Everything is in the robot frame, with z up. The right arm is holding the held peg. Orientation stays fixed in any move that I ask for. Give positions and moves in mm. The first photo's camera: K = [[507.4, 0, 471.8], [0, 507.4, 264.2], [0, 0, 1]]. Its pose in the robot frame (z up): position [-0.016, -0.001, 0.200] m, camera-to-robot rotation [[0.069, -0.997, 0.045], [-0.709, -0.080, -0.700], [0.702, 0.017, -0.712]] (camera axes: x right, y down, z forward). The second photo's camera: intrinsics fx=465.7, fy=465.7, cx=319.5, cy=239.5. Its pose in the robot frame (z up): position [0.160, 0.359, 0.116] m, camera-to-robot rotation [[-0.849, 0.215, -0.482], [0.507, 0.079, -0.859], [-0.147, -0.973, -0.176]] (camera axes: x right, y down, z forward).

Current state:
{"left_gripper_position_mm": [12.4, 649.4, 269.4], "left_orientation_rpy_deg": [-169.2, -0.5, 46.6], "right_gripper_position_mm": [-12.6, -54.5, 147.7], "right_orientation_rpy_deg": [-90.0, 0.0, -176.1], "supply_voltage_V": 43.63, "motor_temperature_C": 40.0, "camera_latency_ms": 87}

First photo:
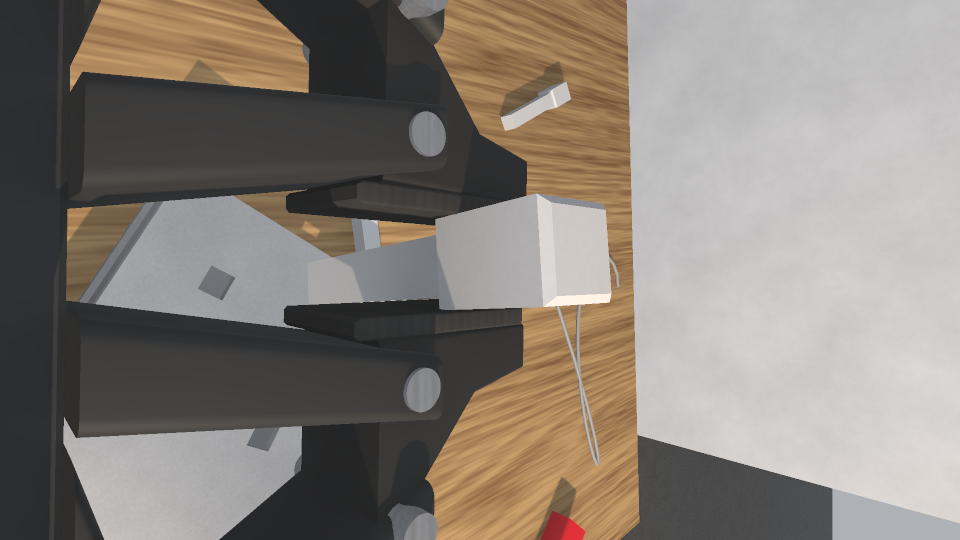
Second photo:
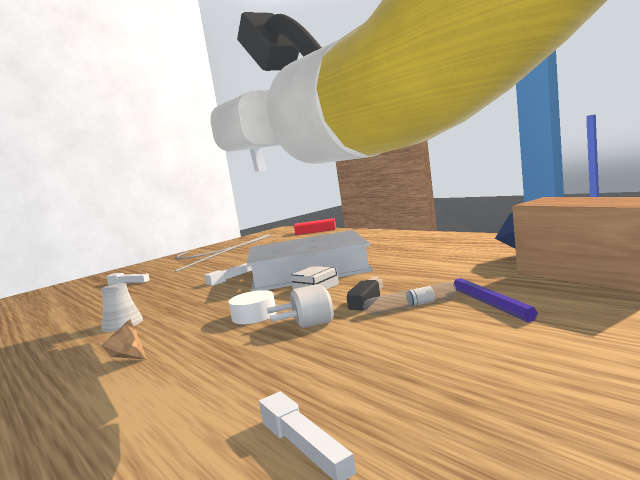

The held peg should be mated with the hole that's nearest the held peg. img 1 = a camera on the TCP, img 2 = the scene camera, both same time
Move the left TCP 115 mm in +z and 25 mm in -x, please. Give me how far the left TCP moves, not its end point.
[-25.0, 0.0, 115.0]
